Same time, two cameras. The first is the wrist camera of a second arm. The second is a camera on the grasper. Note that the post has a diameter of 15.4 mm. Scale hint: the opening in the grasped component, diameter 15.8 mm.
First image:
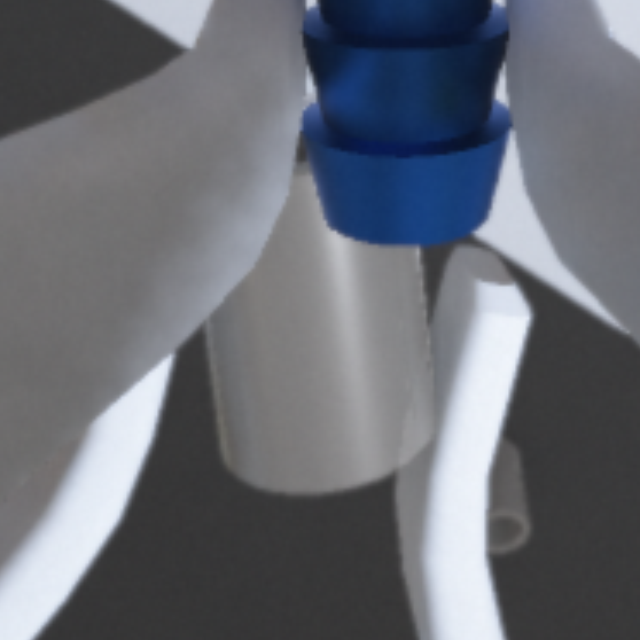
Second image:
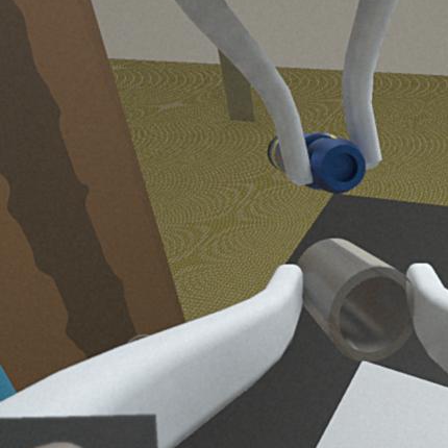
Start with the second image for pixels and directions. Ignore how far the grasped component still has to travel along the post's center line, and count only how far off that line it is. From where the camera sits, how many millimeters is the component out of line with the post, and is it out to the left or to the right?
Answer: 4.6 mm, to the left
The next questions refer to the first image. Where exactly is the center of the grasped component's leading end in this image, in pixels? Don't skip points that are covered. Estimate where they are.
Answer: (292, 130)
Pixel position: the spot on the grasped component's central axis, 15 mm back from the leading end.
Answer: (312, 287)
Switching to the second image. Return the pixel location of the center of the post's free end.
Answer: (343, 167)
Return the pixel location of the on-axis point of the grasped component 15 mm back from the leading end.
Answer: (351, 293)
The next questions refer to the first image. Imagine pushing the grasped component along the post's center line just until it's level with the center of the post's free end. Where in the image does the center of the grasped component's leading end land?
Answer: (292, 94)
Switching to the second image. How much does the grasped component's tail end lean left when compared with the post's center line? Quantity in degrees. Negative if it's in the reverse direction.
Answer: -6
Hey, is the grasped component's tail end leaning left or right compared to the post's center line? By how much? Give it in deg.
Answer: 6 degrees right
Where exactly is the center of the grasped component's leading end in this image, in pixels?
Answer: (330, 275)
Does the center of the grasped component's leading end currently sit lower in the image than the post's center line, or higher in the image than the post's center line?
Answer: lower
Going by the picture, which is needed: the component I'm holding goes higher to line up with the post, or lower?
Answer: higher
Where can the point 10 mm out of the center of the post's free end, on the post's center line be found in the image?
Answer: (354, 170)
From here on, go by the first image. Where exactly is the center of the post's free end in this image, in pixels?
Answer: (406, 211)
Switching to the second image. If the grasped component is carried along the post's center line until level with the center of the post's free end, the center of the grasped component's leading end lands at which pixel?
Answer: (328, 272)
